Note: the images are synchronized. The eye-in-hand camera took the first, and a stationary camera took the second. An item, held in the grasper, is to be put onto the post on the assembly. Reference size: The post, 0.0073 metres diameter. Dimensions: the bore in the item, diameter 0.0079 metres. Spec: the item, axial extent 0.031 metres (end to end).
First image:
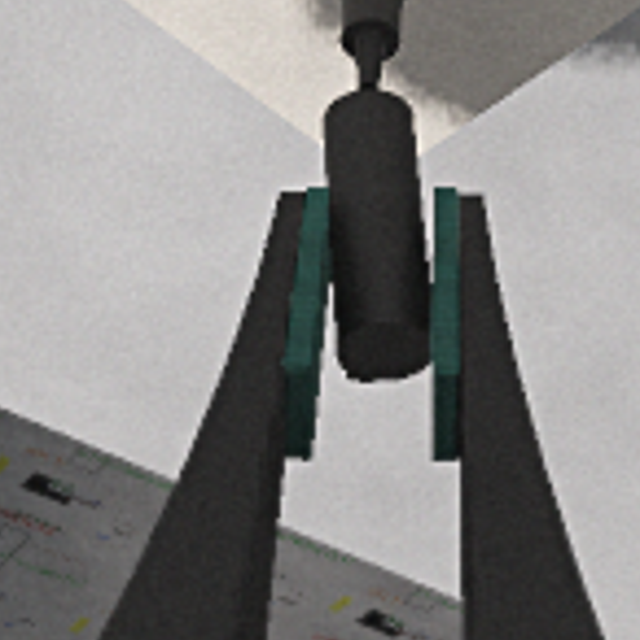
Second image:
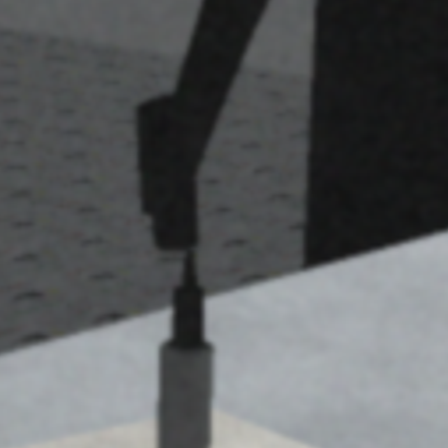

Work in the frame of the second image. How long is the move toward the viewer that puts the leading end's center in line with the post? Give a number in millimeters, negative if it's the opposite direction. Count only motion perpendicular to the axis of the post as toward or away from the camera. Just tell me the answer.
0.2

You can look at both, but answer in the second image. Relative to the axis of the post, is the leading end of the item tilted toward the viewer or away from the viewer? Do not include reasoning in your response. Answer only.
away

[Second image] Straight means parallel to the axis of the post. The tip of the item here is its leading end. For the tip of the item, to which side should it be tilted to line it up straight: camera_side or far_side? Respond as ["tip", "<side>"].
["tip", "camera_side"]

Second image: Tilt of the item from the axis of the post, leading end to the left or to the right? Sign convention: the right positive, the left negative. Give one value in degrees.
5

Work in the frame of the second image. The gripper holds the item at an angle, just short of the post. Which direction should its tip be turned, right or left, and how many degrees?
Left, 5 degrees
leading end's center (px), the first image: (367, 118)
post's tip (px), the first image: (368, 90)
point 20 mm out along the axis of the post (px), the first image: (362, 222)
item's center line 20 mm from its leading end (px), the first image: (379, 261)
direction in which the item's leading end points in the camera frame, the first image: [-0.08, -0.76, 0.64]
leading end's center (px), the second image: (176, 245)
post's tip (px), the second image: (190, 251)
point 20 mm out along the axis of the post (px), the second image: (193, 158)
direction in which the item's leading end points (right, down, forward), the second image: [0.08, 0.94, 0.33]
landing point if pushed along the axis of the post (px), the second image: (176, 251)
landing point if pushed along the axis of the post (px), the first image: (368, 110)
